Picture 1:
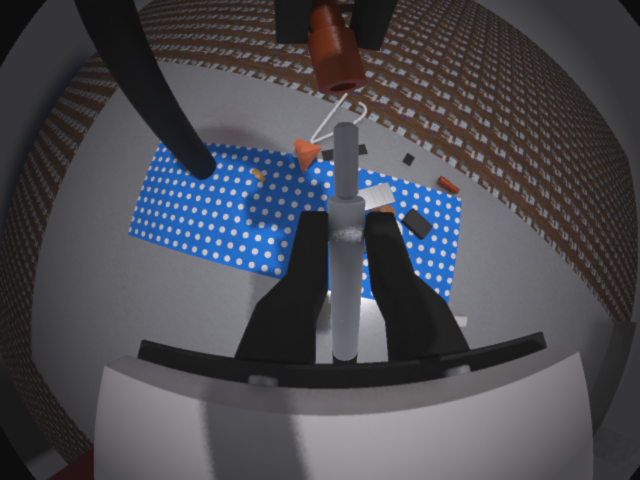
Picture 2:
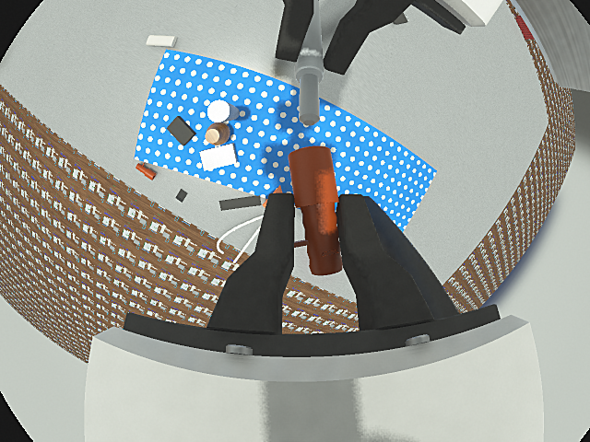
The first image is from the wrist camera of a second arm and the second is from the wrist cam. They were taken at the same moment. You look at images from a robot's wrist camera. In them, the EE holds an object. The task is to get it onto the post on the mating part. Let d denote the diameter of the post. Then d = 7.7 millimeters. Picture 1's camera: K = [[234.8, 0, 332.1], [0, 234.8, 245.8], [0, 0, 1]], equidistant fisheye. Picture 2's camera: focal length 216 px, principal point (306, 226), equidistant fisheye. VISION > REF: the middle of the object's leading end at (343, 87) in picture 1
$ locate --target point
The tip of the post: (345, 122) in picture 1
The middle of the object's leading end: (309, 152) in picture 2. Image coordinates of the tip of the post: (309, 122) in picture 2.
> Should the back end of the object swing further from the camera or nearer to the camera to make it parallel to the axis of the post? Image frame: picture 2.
nearer
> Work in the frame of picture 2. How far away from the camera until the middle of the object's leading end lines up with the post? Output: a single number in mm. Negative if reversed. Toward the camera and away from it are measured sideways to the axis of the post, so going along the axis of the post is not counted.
-2
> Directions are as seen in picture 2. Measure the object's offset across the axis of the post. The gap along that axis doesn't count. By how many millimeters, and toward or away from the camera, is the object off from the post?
2 mm away from the camera.
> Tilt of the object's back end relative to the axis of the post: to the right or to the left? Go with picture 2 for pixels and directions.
right
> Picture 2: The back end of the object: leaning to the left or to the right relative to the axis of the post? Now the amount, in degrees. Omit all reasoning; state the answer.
9° right
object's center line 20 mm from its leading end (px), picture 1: (329, 34)
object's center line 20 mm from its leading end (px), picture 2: (317, 208)
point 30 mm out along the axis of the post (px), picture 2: (309, 202)
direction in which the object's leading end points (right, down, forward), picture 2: [-0.15, -0.99, -0.06]
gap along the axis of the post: 12 mm
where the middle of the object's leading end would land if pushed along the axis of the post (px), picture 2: (309, 125)
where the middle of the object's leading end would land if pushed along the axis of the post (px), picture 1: (343, 122)
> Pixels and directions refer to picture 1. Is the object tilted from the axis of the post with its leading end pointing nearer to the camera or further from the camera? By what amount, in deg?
4° nearer
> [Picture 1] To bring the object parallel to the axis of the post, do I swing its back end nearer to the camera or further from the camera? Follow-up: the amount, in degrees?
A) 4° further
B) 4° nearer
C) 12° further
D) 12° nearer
B
